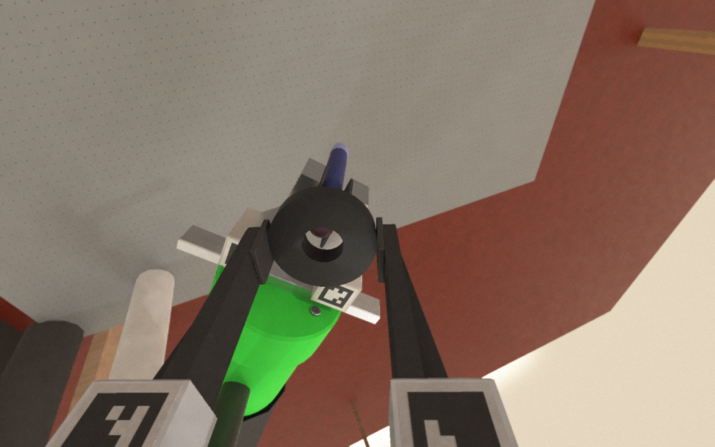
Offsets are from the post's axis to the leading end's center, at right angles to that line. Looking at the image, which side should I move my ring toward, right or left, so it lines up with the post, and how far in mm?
Left, 1.7 mm
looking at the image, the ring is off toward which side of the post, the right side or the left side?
the right side
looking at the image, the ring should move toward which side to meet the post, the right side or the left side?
the left side
